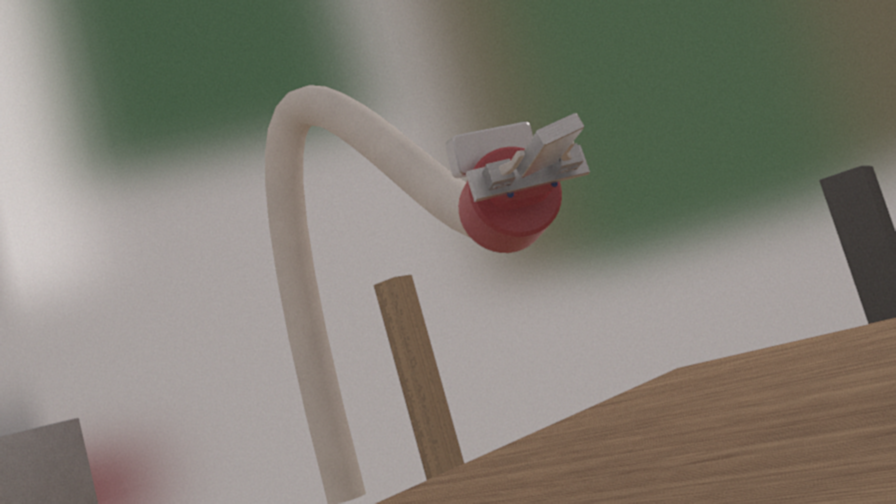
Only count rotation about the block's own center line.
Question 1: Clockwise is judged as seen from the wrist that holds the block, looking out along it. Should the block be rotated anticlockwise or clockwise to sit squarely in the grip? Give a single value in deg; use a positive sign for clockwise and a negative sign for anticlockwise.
-11.6
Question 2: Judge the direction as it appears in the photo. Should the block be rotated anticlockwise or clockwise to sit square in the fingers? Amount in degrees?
clockwise, 11.6 degrees
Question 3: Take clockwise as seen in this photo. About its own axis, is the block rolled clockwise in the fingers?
no
